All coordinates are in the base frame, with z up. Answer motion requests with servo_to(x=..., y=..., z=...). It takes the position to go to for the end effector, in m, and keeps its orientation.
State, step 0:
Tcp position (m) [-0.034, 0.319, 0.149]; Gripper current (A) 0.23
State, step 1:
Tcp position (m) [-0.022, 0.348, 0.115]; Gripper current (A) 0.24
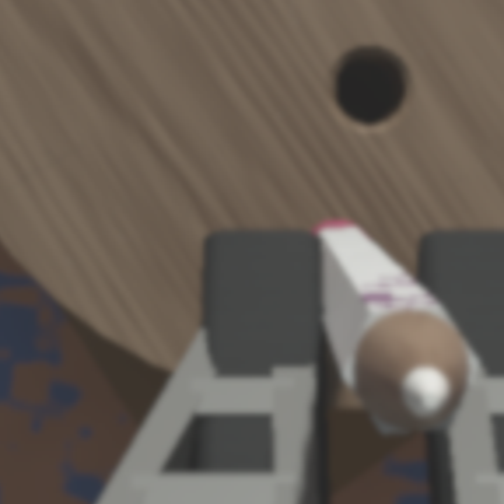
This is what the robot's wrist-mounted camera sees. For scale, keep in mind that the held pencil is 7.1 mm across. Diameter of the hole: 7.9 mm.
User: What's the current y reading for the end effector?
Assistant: 0.348 m
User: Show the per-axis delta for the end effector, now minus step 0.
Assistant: [0.012, 0.029, -0.034]
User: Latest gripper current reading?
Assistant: 0.24 A
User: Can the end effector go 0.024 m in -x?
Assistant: servo_to(x=-0.046, y=0.348, z=0.115)
